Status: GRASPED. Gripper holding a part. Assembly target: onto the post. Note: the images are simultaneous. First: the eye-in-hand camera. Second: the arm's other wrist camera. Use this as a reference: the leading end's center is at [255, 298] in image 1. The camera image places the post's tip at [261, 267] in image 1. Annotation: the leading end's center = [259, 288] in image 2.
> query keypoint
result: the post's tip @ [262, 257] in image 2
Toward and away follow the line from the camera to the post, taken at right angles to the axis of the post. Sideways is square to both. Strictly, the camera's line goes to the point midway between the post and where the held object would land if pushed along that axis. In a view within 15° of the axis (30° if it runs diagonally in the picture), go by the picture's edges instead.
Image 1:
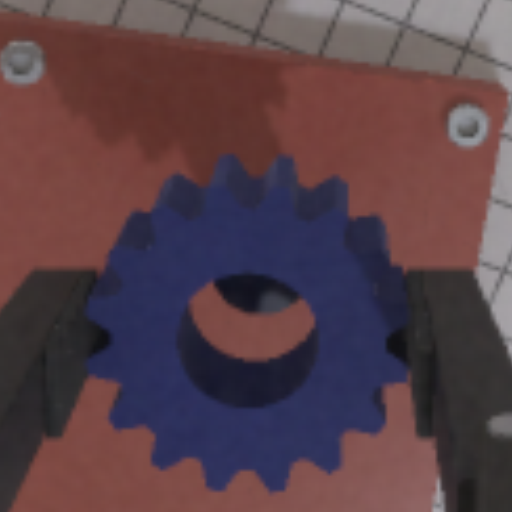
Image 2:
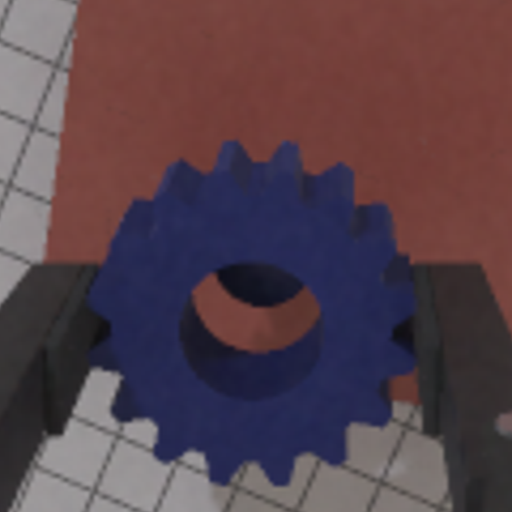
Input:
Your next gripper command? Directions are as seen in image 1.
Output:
Swing the part's back end 3 degrees right, pivoting on its leading end. Then slide it straight on.
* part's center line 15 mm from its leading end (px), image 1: [248, 340]
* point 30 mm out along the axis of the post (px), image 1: [265, 353]
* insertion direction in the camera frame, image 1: [-0.06, -0.19, 0.98]
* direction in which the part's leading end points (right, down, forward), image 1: [0.00, -0.16, 0.99]
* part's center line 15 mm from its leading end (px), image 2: [251, 330]
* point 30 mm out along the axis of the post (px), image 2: [231, 332]
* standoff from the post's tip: 12.4 mm
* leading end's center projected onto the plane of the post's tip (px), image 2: [270, 259]
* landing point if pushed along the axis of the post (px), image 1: [254, 266]
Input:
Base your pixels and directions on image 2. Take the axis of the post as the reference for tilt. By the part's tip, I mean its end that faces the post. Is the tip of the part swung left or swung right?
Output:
It's swung left.
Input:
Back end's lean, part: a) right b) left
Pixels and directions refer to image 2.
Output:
a
